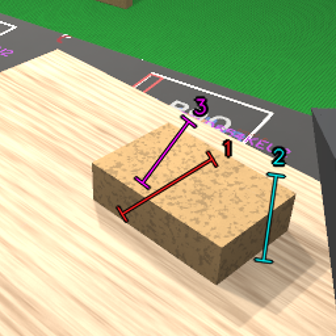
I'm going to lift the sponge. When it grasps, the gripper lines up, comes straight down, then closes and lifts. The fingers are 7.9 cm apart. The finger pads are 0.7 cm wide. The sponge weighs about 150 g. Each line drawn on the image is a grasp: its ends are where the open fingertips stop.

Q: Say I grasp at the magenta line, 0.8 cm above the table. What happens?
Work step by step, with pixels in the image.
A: Open fingertips: (142, 182) and (188, 121)
Way in: a finger hits the sponge at (147, 159).
Answer: A finger hits the sponge on the way in.
